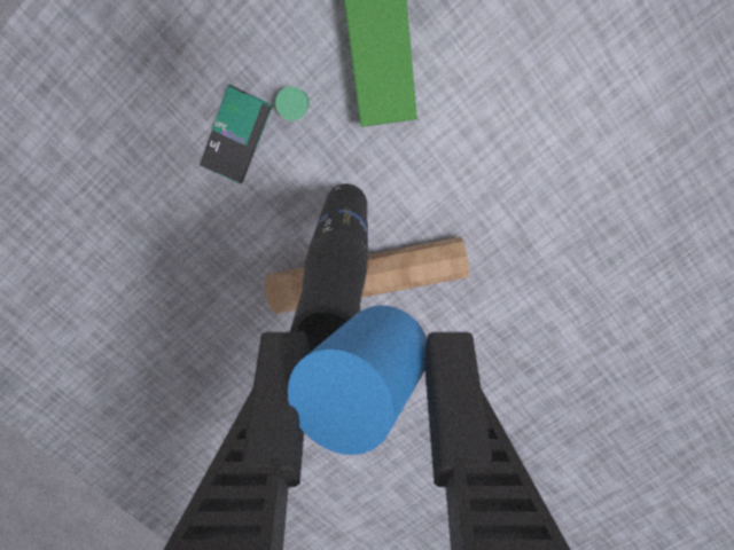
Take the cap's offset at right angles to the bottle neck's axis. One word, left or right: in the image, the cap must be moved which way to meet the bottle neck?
left
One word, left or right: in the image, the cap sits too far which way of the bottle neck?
right
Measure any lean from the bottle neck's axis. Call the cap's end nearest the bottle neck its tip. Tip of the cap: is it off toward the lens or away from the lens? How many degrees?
Away from the lens, 6°
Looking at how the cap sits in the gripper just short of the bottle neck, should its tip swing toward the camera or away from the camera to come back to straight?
Its tip should swing 6° toward the camera.
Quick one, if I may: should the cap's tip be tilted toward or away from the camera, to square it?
Toward
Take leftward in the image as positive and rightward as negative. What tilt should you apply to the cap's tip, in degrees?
20°
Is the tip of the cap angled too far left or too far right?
Too far right
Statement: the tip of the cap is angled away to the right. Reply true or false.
true
